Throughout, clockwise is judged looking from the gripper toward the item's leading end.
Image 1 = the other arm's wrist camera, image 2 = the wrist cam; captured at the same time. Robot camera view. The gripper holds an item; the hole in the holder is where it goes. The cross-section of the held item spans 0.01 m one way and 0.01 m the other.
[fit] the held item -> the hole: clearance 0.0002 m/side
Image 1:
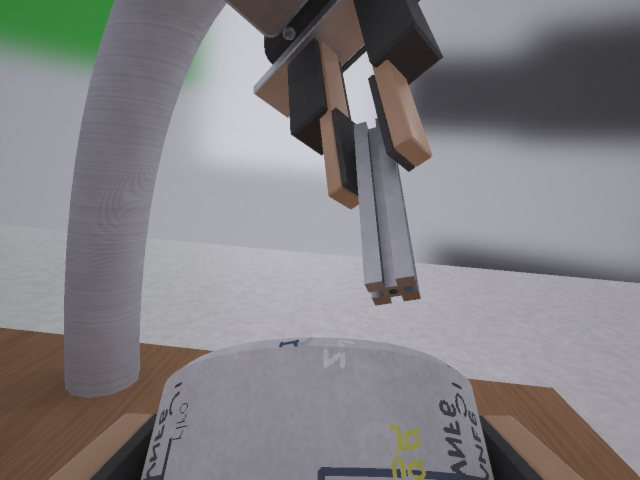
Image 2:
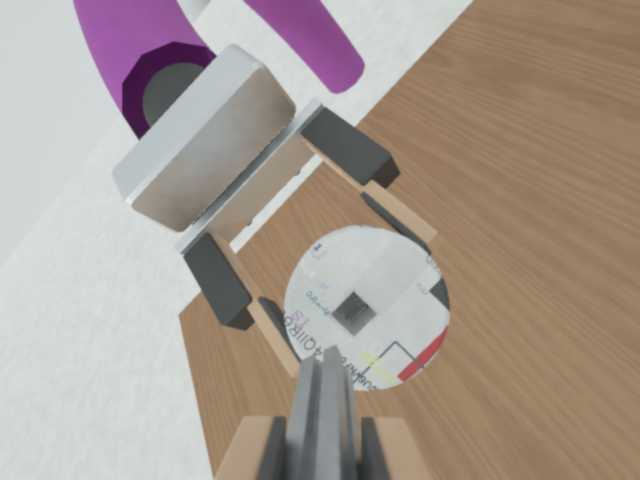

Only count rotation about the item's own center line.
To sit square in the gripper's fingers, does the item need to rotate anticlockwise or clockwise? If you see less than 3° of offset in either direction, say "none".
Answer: clockwise

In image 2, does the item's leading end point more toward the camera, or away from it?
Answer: away

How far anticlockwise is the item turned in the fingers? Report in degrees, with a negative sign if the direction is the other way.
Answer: 26
